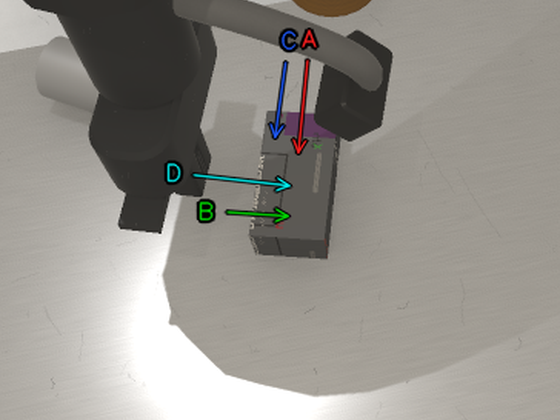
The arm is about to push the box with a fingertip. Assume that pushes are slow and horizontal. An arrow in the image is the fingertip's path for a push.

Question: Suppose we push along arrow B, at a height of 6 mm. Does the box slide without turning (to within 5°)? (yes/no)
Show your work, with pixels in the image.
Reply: The push goes from (227, 212) to (287, 216).
In the image, it goes mostly right.
The center of mass is at (296, 184). Projected to the push's height, it's at (298, 189).
The push's line passes below the center of mass.
Pushing right, below the center of mass, turns it counterclockwise.
Answer: no
